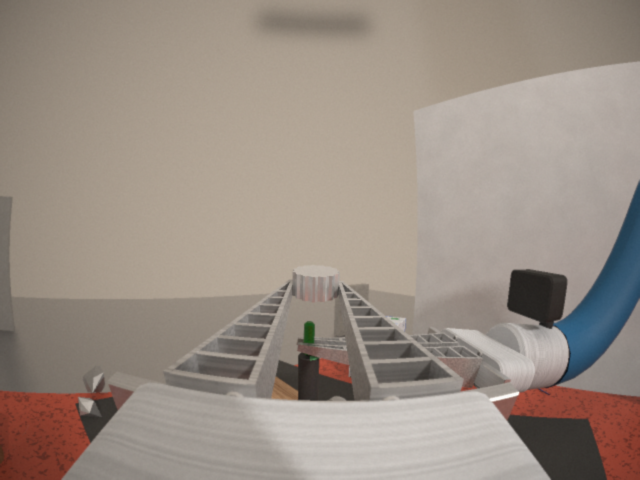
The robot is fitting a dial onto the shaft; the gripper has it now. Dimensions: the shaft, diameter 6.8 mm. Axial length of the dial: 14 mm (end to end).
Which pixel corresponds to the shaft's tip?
(309,321)
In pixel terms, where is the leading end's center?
(315,294)
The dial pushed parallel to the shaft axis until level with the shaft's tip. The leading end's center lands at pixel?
(314,323)
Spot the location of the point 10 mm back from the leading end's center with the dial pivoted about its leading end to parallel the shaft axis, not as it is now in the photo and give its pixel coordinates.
(315,277)
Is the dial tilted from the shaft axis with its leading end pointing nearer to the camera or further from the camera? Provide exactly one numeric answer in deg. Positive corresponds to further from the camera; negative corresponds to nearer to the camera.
+7
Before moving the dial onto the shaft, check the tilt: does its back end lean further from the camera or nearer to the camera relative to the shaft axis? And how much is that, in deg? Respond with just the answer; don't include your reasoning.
7° nearer
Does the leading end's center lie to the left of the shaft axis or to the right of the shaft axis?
Right
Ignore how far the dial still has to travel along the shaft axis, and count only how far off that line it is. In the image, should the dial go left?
Yes
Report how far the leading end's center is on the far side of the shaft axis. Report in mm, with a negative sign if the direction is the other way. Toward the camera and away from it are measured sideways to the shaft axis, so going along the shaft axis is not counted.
-2.9
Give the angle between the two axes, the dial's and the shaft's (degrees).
7
